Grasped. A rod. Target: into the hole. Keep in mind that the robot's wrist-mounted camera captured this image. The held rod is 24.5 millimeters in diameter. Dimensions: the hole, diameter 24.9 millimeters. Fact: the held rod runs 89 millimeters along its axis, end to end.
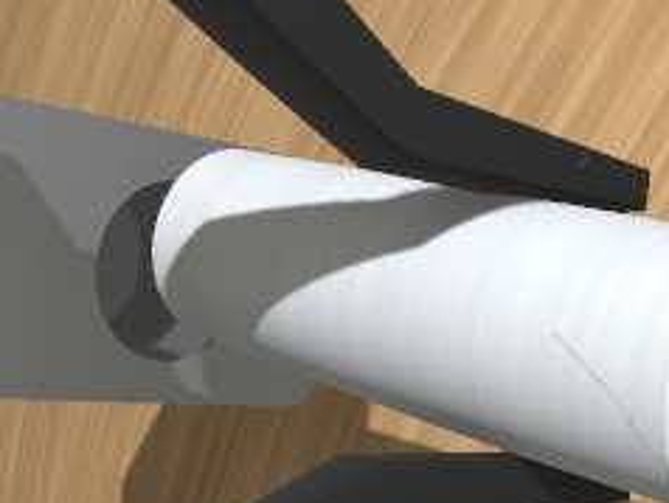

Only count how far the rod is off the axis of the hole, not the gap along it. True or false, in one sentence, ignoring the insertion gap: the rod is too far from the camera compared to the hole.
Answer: True, it is too far from the camera.

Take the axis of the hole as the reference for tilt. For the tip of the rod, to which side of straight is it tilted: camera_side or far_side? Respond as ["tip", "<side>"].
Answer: ["tip", "camera_side"]

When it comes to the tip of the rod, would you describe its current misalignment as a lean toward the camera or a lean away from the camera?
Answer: Toward

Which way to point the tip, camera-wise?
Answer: Away from the camera.

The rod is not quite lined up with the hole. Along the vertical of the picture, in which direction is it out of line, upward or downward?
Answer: Upward

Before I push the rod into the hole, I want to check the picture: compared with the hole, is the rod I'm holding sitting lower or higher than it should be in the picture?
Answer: higher

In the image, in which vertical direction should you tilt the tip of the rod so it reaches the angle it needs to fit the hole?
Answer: Down
